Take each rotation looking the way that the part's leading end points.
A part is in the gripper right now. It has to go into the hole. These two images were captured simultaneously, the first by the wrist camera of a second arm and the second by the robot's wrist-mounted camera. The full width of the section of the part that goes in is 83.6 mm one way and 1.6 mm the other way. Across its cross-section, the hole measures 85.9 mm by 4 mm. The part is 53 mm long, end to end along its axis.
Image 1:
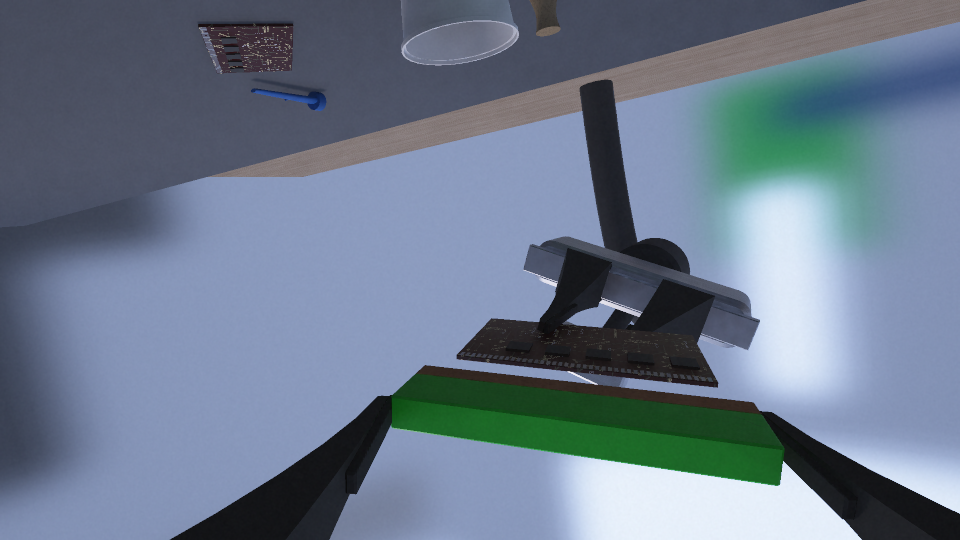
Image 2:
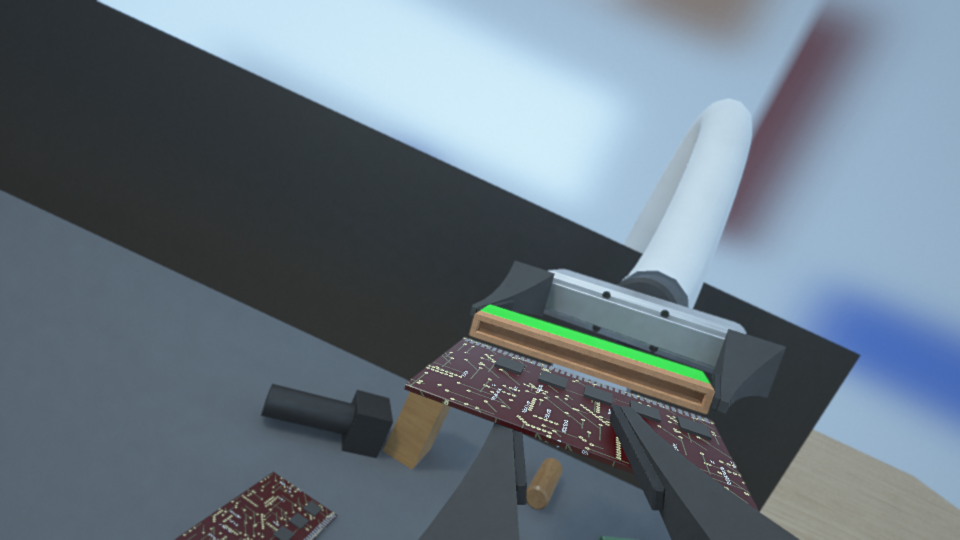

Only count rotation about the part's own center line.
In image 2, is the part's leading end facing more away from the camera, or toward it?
Away

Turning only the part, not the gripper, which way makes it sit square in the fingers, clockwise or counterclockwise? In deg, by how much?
14° counterclockwise

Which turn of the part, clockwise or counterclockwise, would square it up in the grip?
Counterclockwise
